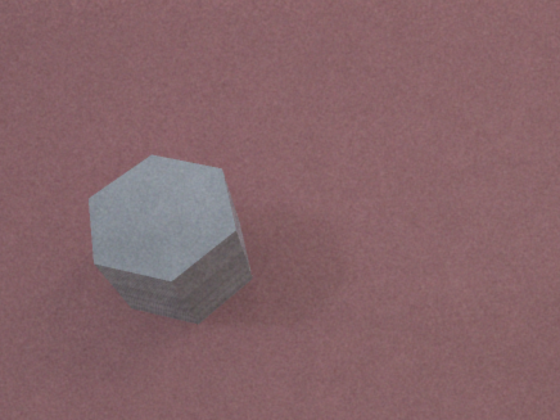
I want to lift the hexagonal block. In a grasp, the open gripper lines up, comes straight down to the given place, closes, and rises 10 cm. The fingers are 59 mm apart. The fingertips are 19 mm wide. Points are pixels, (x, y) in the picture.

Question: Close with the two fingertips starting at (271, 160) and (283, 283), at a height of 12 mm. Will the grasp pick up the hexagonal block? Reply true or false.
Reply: false
